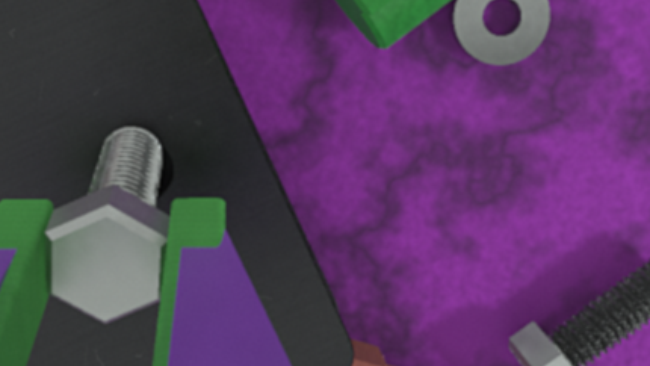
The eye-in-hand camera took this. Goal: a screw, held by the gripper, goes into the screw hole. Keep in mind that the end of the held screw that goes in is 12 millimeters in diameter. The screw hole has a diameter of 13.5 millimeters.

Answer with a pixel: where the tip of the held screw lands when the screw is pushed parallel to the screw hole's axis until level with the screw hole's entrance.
(135, 148)
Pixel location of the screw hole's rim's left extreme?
(108, 171)
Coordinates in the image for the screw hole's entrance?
(141, 170)
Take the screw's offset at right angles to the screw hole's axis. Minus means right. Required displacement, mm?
-1.1 mm
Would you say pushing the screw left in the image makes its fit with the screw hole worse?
Yes
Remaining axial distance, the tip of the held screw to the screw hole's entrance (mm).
Unclear when looking along the axis: roughly 0 to 16 mm. A look from the side would help.
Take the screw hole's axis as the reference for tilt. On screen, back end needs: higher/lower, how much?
Higher, 15°
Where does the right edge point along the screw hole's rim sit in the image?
(174, 170)
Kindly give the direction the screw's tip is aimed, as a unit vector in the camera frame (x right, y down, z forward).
[-0.04, -0.39, 0.92]
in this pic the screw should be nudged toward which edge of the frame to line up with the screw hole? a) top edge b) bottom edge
b
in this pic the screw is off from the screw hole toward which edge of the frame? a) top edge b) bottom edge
a
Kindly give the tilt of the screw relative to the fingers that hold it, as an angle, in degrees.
0°
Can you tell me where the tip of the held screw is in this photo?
(132, 153)
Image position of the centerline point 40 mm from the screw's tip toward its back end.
(107, 261)
